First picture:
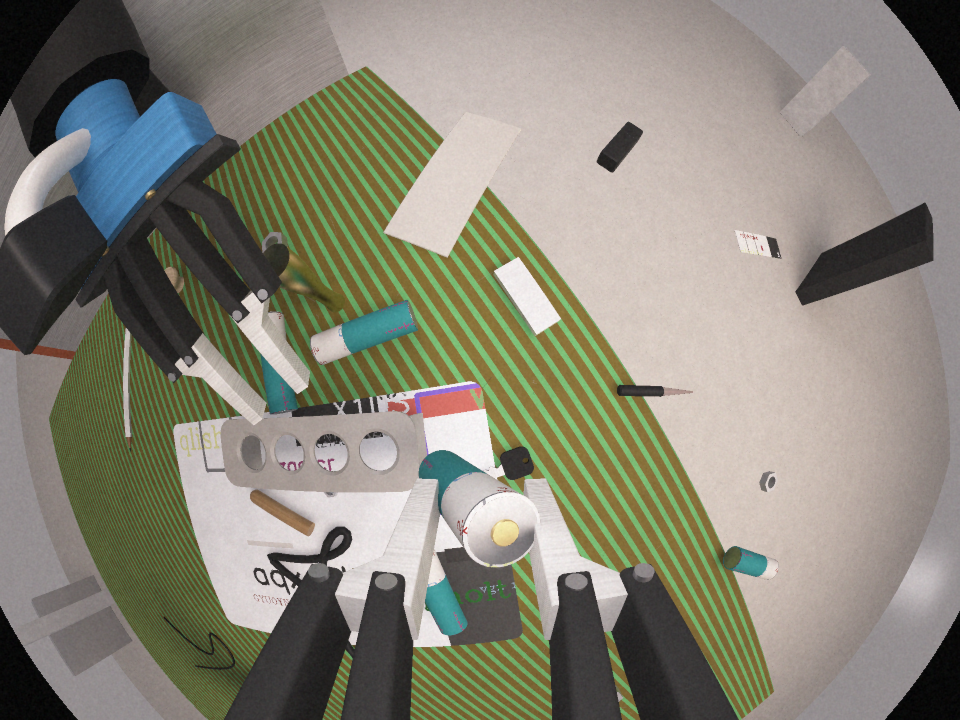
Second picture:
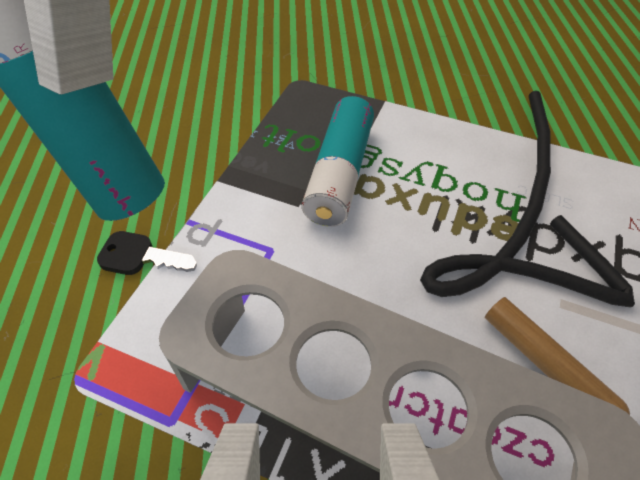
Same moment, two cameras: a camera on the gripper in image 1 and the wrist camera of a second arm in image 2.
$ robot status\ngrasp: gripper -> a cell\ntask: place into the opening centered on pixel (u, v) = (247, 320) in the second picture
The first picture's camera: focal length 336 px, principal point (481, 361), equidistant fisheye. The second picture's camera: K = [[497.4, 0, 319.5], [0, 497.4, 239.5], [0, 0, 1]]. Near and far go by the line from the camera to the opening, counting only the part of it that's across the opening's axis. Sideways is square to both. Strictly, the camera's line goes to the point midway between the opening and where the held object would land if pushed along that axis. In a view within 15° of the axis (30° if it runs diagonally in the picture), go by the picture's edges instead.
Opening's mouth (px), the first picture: (376, 451)
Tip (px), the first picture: (442, 472)
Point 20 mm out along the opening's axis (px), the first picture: (364, 458)
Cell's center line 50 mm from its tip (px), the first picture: (478, 508)
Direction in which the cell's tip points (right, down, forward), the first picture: [-0.33, 0.10, 0.94]
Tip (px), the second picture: (131, 196)
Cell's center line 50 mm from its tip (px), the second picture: (14, 24)
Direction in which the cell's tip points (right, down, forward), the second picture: [0.27, 0.71, 0.65]
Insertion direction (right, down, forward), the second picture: [-0.01, 0.61, 0.80]
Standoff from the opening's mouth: 30.6 mm
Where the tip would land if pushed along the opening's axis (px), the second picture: (157, 258)
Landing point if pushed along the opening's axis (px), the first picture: (448, 459)
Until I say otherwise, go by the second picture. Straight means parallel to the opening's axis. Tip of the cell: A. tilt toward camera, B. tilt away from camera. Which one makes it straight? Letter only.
B
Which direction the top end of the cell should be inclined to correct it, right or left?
It should be inclined to the right.
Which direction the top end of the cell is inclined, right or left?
It is inclined to the left.
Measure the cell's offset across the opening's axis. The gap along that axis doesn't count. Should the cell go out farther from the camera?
No
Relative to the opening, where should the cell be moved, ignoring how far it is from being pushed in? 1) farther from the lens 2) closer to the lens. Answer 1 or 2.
2
